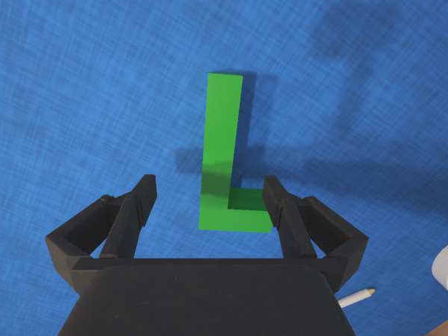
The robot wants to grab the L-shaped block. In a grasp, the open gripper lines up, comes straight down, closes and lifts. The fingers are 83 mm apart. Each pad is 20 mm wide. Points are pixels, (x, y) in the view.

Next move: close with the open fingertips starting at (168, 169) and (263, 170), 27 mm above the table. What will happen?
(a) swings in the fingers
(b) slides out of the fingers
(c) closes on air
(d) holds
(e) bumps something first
d
